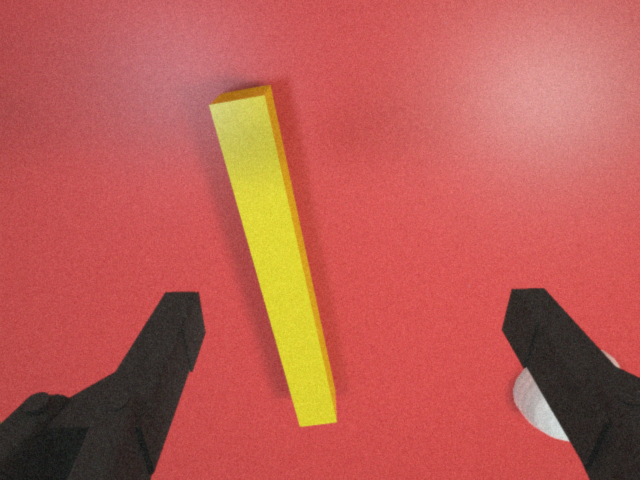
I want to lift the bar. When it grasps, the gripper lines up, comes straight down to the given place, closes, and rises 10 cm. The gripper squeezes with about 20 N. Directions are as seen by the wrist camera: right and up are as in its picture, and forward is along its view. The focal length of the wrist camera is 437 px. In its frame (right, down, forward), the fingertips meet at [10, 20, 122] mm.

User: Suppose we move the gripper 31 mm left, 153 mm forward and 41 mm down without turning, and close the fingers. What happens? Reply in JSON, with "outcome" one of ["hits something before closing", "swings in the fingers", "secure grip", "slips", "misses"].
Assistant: {"outcome": "secure grip"}
